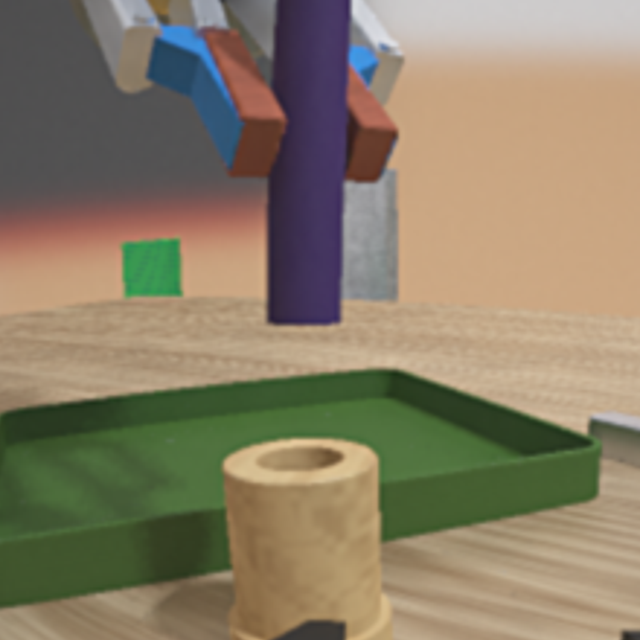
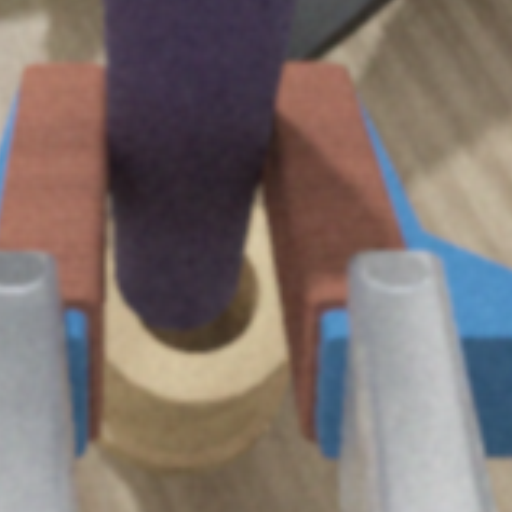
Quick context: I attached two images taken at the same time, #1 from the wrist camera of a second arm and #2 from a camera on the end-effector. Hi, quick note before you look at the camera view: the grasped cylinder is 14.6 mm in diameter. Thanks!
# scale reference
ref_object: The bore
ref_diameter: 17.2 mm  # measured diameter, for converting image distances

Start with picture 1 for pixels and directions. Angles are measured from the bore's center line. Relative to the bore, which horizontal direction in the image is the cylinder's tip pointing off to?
Left
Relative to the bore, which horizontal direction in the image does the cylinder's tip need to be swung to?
Right
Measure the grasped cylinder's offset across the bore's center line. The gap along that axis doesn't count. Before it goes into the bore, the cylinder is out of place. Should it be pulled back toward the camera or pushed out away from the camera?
Pulled back
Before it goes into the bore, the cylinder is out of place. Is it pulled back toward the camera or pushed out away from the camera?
Pushed out
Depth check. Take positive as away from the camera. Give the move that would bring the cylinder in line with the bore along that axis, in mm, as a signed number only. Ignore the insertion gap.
-6.3
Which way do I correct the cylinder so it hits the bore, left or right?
left
